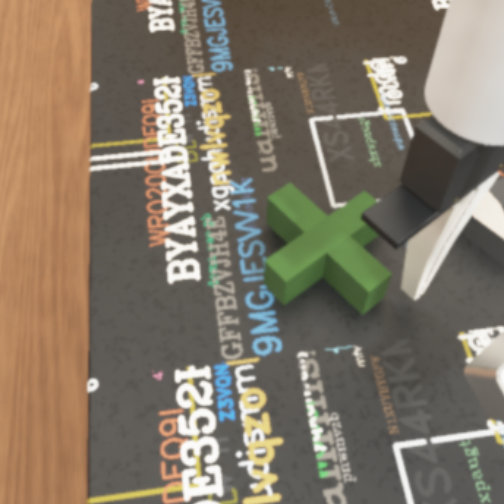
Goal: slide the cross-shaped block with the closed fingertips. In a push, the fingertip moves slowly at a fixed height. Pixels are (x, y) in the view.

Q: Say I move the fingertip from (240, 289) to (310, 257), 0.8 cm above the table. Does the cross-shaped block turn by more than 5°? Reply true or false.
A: false
